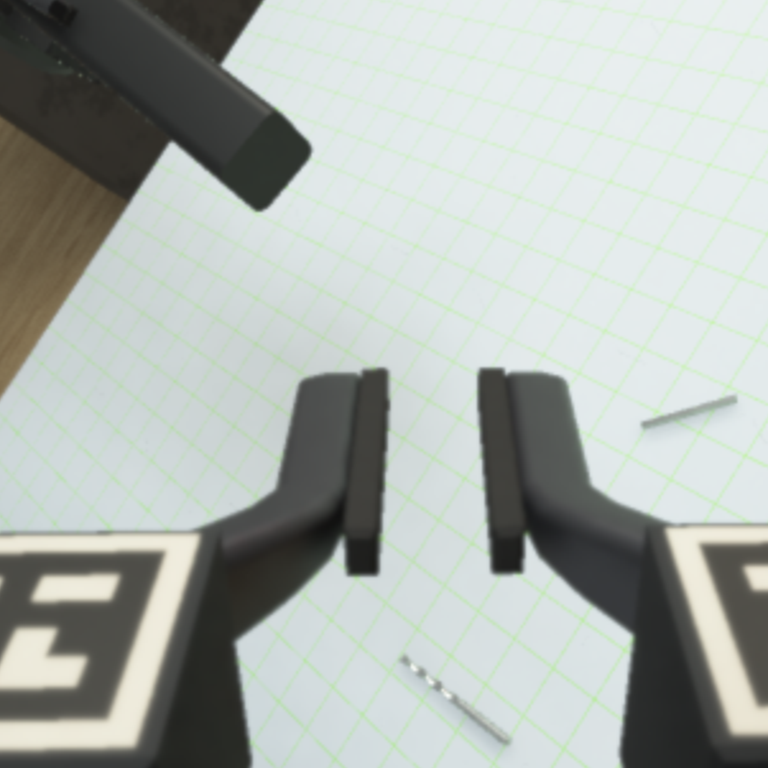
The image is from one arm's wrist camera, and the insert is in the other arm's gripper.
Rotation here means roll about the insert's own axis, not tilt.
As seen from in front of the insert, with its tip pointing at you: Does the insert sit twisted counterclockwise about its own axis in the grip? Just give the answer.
no
